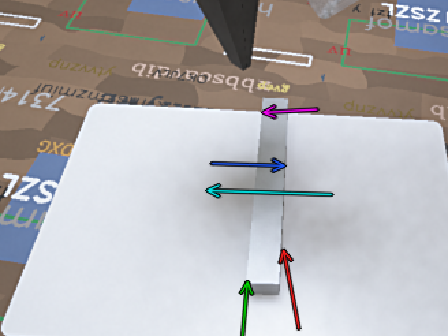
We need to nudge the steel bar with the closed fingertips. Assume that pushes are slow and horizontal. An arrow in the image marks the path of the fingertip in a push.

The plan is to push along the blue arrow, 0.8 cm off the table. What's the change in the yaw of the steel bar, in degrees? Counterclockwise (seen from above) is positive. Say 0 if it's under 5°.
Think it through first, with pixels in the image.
The push goes from (211, 163) to (284, 165).
In the image, it goes mostly right.
The center of mass is at (270, 186).
The push's line passes above the center of mass.
Pushing right, above the center of mass, turns it clockwise.
Answer: -19
